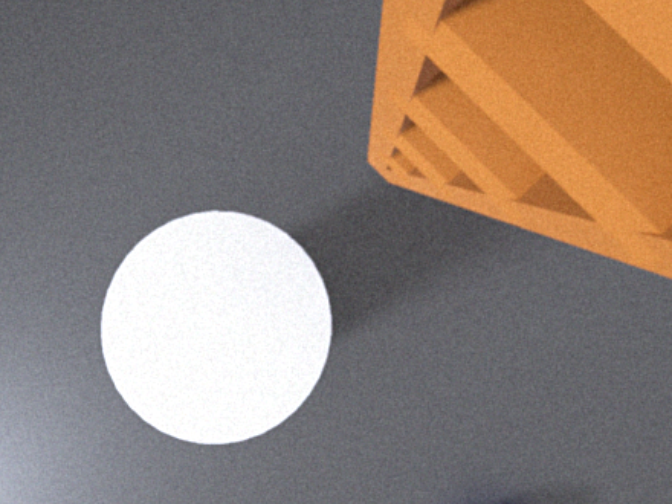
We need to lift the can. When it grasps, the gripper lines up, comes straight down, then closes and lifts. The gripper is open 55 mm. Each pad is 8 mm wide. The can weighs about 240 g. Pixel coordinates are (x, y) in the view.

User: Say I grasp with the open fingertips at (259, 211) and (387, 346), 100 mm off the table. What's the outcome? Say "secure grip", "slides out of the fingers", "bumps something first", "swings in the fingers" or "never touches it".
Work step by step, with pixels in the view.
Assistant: Way in: a finger hits the can at (221, 212).
Answer: bumps something first
